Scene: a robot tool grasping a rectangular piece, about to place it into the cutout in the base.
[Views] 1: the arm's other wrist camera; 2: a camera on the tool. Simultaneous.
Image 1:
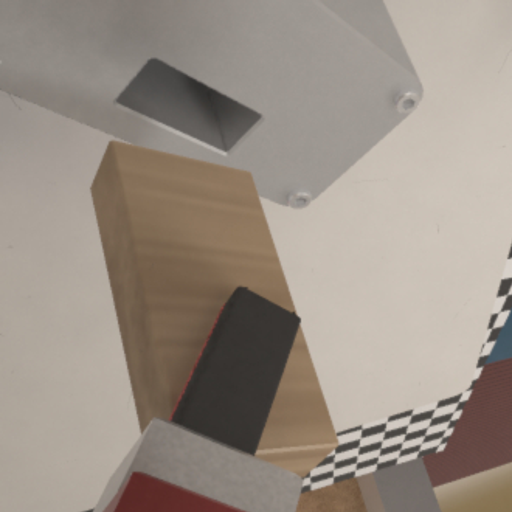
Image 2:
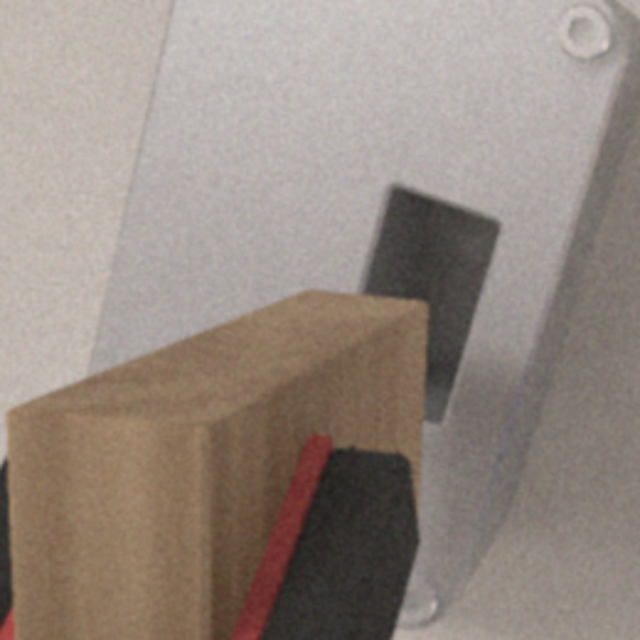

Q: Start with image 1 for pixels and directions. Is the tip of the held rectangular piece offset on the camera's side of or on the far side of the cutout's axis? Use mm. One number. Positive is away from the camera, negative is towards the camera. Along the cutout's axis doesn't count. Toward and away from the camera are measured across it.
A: -5
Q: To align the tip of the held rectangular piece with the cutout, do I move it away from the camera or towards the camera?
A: away
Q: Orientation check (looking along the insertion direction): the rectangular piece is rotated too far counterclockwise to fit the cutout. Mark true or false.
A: True
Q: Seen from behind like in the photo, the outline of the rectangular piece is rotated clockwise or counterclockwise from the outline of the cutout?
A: counterclockwise
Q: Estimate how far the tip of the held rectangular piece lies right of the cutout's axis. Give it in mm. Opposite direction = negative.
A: -7
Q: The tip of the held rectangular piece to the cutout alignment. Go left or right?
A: right
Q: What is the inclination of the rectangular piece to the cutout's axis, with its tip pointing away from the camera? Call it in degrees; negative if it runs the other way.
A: 1
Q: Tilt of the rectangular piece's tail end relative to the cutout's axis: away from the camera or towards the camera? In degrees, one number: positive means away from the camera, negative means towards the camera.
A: -1
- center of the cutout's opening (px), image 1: (193, 111)
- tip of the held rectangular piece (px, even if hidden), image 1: (174, 179)
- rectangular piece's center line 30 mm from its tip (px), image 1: (208, 306)
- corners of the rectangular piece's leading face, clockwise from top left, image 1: (111, 140), (248, 171), (225, 211), (92, 187)
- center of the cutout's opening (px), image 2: (416, 309)
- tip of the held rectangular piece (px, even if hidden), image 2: (363, 414)
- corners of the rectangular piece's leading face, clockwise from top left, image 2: (309, 292), (424, 305), (414, 530), (304, 518)
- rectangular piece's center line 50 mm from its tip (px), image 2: (179, 554)
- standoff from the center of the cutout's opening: 22 mm
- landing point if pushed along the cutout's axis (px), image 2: (409, 377)
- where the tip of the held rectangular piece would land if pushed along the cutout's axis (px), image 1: (152, 97)
